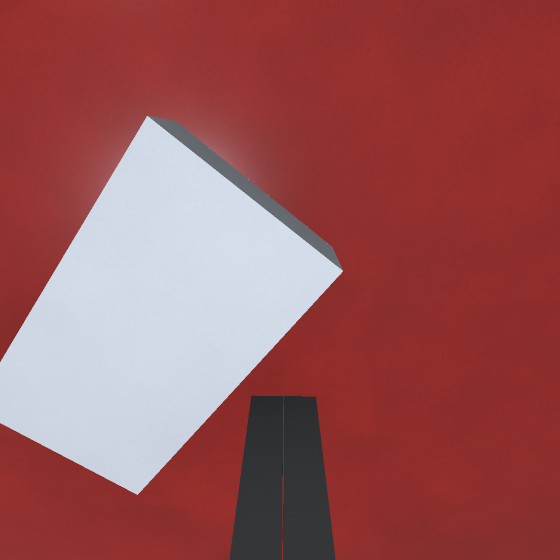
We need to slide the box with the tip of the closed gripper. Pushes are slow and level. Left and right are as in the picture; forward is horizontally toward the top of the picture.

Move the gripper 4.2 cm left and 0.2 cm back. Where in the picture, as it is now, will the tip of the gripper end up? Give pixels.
(153, 424)

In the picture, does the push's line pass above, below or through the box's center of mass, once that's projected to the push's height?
Below it

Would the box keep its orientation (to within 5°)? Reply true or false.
false
